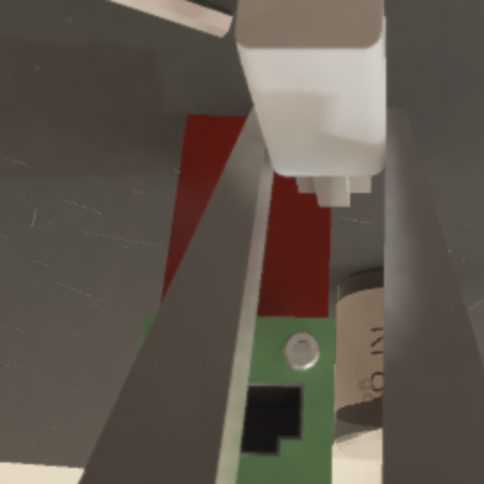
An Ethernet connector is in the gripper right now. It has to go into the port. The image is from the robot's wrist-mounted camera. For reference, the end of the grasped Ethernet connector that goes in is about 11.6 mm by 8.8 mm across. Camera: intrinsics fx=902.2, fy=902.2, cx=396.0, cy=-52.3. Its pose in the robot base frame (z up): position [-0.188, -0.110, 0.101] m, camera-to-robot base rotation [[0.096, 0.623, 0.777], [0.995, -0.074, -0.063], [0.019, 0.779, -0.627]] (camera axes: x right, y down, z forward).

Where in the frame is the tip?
(335, 174)

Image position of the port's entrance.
(261, 410)

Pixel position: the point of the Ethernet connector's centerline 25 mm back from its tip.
(326, 109)

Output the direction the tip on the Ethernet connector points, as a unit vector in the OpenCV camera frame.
[0.00, 0.57, 0.82]

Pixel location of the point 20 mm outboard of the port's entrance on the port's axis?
(264, 378)

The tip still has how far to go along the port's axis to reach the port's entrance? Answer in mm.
Can't tell exactly from nearly end-on: roughly 8 to 25 mm. A side view would settle it.

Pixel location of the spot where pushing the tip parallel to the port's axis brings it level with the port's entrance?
(327, 216)

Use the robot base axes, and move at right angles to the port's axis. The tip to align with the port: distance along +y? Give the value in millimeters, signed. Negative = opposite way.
-9.2

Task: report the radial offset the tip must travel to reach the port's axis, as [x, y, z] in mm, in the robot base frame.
[-2.2, -9.2, 32.1]

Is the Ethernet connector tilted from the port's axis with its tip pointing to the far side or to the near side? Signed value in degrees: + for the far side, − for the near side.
4.8

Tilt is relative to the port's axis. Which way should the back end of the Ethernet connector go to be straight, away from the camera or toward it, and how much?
Away from the camera, 4.8 degrees.

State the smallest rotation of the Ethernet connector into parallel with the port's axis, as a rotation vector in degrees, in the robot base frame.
[-1, -4, -8]

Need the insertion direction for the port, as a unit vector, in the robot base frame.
[0.97, -0.23, 0.00]

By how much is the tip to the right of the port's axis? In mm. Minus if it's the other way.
5.5

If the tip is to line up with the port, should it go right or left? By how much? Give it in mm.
left, 5.5 mm

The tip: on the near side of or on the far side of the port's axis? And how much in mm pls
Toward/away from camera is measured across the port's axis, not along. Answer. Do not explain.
far side, 33.0 mm

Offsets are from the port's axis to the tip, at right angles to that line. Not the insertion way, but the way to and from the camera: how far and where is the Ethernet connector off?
33.0 mm too far from the camera

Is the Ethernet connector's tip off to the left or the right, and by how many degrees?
The right, 7.5°
